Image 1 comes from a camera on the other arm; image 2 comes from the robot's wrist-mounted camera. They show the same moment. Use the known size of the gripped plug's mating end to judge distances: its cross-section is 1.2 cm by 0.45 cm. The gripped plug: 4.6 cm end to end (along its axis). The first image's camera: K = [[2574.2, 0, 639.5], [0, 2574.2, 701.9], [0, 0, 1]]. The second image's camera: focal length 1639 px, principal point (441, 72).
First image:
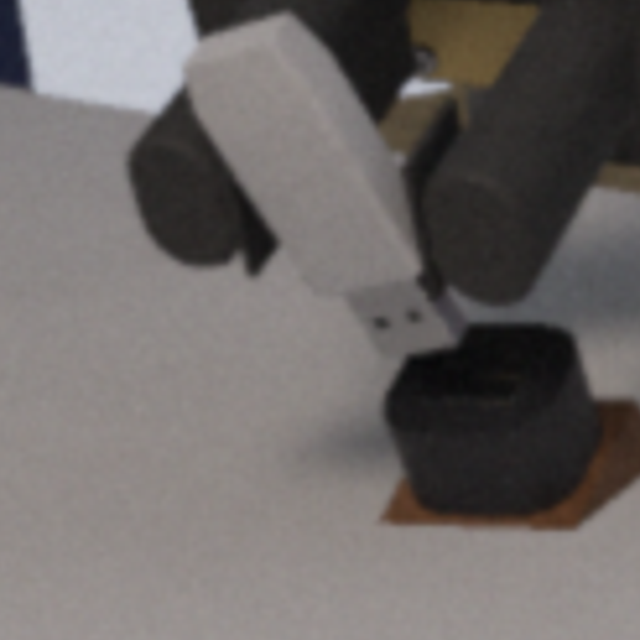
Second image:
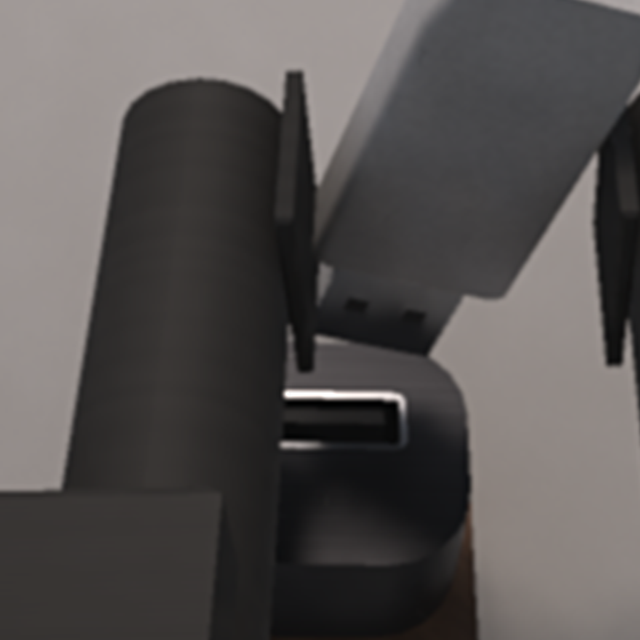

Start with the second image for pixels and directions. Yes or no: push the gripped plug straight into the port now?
No. Swing the gripped plug's tail end 13.7 deg left, pivoting on its tip. Move the gripped plug 2 mm left and 3 mm toward the camera. Then guide it straight in.
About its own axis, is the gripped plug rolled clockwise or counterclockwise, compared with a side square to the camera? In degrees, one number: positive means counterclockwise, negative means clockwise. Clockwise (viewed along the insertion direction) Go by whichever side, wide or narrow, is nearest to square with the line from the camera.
22.1
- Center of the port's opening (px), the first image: (472, 390)
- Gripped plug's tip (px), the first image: (426, 342)
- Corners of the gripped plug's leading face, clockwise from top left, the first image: (396, 339), (470, 323), (457, 346), (383, 361)
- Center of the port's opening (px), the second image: (334, 420)
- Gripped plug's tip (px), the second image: (365, 326)
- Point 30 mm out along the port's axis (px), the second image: (355, 220)
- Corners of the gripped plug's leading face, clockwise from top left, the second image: (303, 293), (427, 318), (428, 359), (300, 334)
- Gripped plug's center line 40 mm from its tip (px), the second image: (530, 24)
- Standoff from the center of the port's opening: 11 mm
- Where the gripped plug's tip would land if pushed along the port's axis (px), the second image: (357, 390)
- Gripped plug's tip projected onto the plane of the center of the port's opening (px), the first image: (449, 406)
